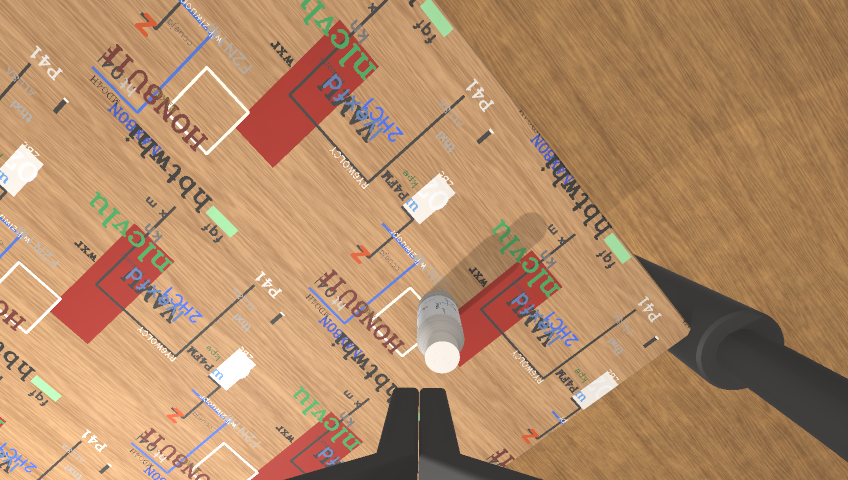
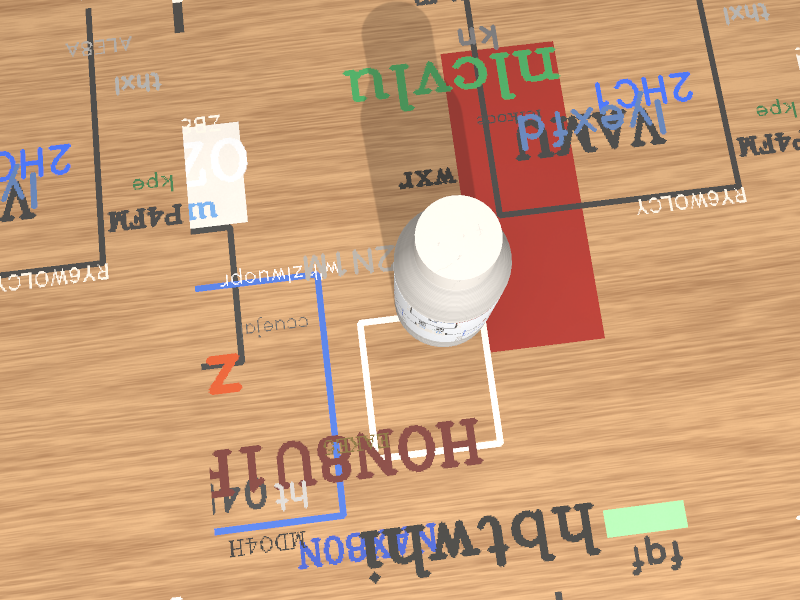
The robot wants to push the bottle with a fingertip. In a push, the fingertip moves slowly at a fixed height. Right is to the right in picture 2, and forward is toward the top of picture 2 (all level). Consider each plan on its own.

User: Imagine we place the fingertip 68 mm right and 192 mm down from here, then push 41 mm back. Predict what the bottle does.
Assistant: It starts to tip over.

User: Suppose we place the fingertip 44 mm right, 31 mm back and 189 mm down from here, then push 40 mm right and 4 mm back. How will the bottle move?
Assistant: It starts to tip over.
